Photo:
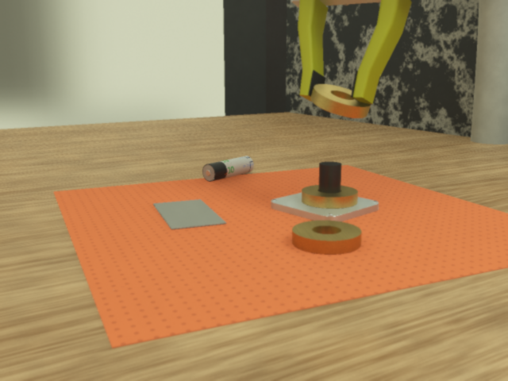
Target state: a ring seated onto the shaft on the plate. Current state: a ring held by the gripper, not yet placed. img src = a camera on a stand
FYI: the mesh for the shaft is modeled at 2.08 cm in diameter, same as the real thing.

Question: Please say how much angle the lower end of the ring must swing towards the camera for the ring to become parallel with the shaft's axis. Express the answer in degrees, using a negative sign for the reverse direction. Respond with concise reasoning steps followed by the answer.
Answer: If it were straight, the ring would be seen about 85° from end-on
It's seen about 74° from end-on
Its back end leans 85 - 74 = 11° towards the camera, so its lower end points away from the camera
So: 11
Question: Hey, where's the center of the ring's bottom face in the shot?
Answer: (338, 106)
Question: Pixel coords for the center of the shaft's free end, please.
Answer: (330, 163)
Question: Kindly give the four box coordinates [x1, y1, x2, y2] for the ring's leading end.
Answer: [310, 95, 367, 118]
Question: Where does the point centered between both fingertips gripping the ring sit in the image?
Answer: (335, 99)
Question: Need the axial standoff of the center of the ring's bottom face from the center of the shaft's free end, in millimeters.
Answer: 53.6 mm
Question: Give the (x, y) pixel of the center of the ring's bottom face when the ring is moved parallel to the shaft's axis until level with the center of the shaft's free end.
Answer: (336, 165)
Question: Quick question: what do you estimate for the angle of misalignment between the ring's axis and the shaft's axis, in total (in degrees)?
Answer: 20 degrees
